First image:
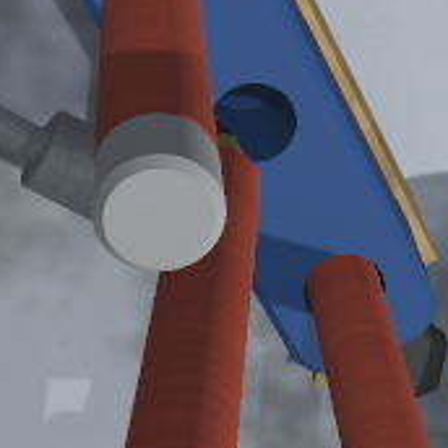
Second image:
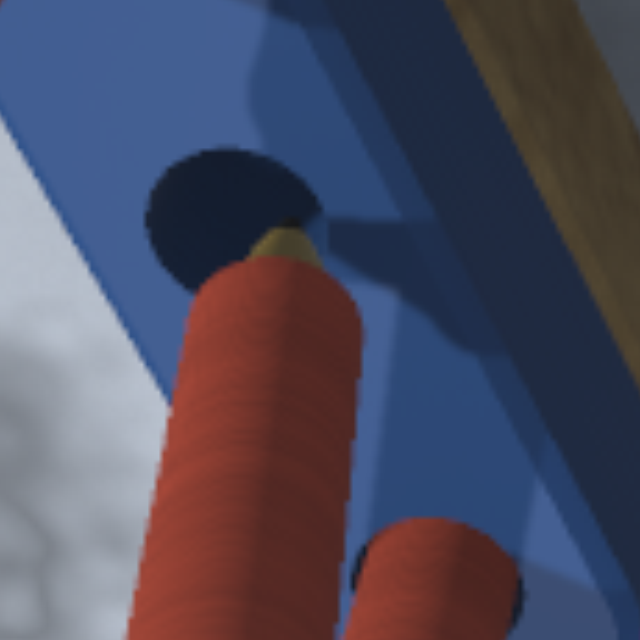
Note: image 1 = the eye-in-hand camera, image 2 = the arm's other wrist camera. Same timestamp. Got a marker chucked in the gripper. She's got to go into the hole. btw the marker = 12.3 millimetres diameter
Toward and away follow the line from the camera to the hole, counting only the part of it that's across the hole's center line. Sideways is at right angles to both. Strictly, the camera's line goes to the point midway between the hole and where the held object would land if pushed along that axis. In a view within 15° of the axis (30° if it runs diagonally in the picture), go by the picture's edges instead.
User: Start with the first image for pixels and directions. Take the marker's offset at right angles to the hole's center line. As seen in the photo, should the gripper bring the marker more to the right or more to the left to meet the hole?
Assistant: It should bring it more to the right.
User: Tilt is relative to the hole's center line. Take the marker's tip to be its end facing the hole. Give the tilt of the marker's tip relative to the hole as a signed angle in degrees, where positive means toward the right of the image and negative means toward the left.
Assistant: +8°
